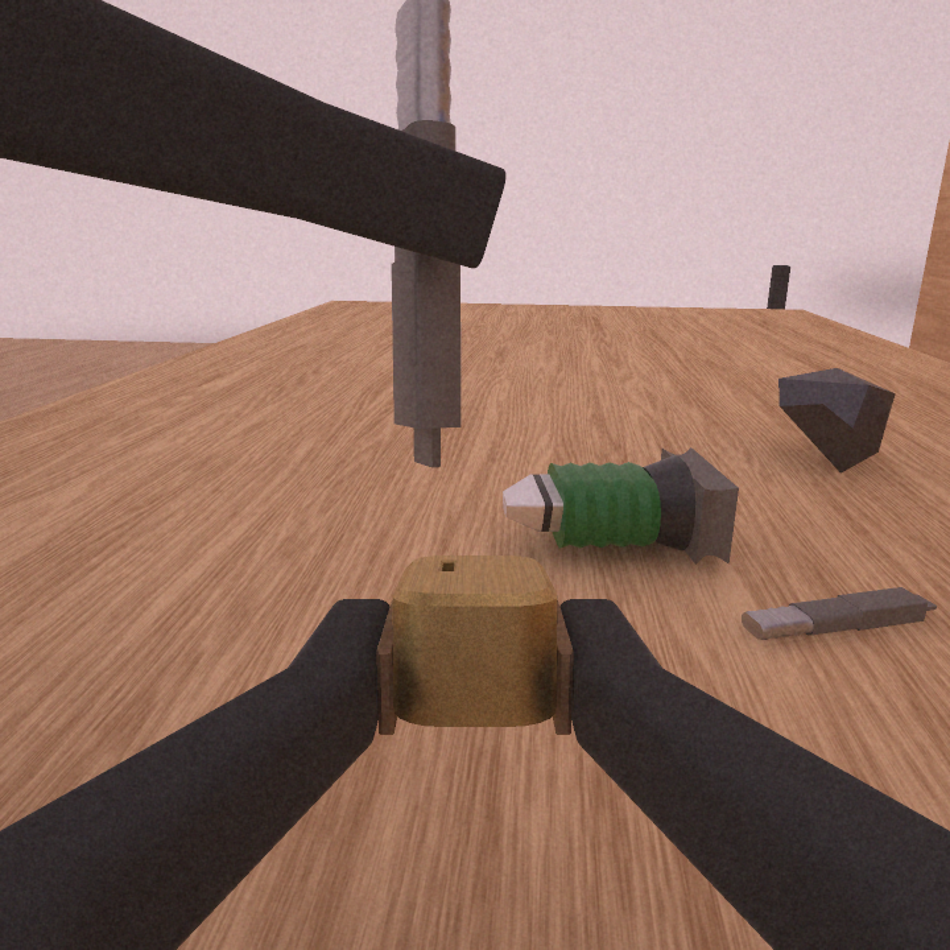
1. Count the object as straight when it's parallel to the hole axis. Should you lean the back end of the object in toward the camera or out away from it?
away
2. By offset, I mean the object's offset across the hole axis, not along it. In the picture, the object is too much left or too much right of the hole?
Too much left
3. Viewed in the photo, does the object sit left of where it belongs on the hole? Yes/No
Yes
